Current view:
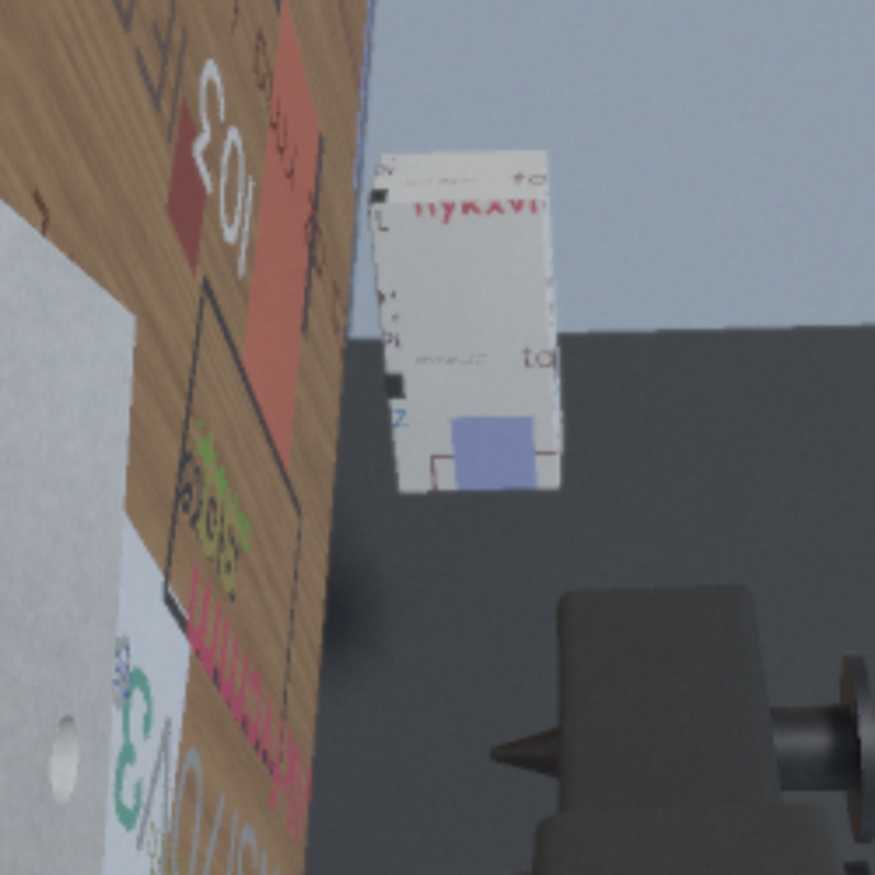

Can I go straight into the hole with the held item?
Yes. It's lined up and straight, so push it straight in.
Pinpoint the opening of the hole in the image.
x=65, y=759
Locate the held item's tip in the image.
x=491, y=753
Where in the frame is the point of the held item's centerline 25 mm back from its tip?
x=847, y=746
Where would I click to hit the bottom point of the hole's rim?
x=62, y=805
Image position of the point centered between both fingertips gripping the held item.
x=658, y=708
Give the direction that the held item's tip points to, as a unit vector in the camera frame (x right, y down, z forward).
[-1.00, 0.03, 0.02]
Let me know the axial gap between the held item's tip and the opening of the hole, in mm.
30.2 mm
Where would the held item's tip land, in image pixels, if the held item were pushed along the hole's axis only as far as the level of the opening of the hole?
x=64, y=762
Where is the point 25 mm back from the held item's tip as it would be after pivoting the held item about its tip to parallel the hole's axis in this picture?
x=847, y=746
